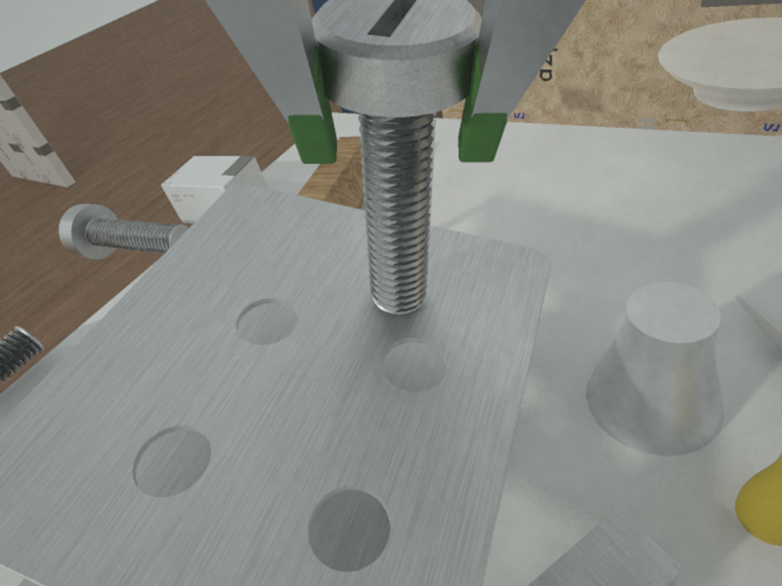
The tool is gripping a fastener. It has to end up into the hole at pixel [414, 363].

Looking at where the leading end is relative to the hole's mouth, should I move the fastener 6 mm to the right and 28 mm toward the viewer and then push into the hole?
Yes. It's already straight, so go ahead.
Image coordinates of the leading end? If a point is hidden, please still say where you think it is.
[398, 294]
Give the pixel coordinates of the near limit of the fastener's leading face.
[397, 314]
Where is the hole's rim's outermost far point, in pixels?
[414, 337]
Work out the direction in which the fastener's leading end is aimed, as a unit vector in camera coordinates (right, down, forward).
[0.01, 0.67, 0.75]
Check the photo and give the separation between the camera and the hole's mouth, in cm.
16.6 cm
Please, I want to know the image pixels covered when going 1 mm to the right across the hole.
3.2
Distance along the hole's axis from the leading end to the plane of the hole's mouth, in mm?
1 mm
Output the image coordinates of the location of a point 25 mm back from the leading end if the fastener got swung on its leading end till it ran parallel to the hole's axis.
[399, 240]
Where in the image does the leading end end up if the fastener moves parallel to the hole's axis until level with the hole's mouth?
[398, 296]
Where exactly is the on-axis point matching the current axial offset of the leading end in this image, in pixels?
[414, 360]
